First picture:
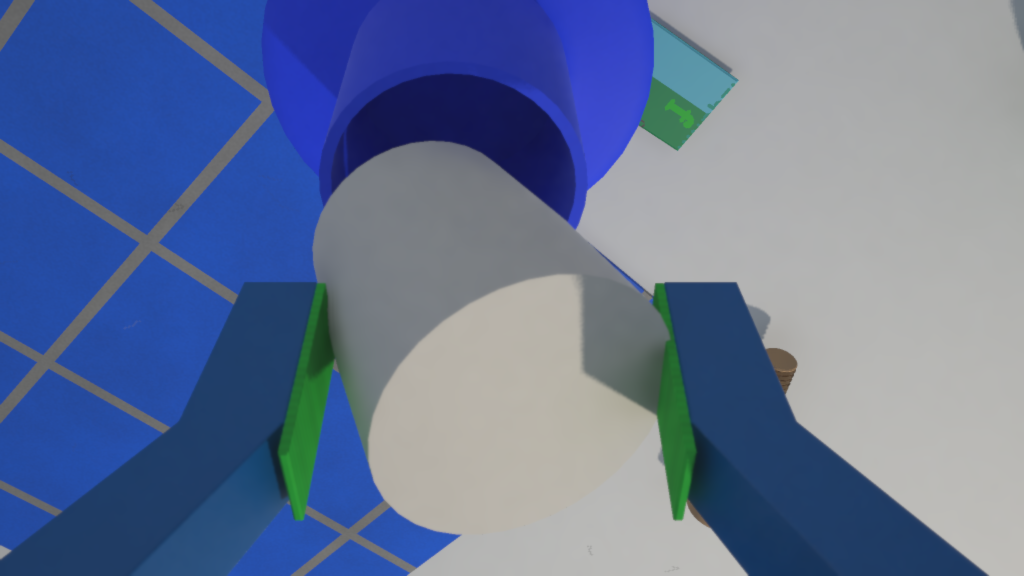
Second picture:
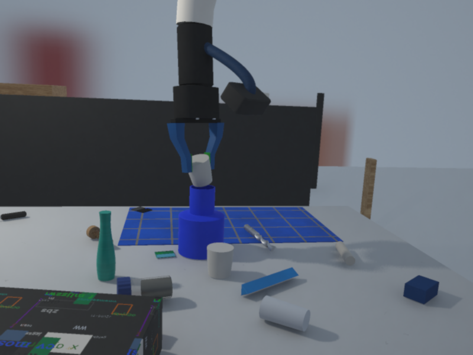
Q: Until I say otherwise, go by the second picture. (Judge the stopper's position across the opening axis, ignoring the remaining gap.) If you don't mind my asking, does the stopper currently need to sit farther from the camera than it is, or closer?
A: closer

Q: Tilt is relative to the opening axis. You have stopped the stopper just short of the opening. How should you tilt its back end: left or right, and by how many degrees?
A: Right, 14°

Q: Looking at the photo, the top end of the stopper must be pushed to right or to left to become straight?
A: right

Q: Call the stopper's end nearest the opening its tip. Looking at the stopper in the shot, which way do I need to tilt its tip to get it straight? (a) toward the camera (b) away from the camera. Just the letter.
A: a

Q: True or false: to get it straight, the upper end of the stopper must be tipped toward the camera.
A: False
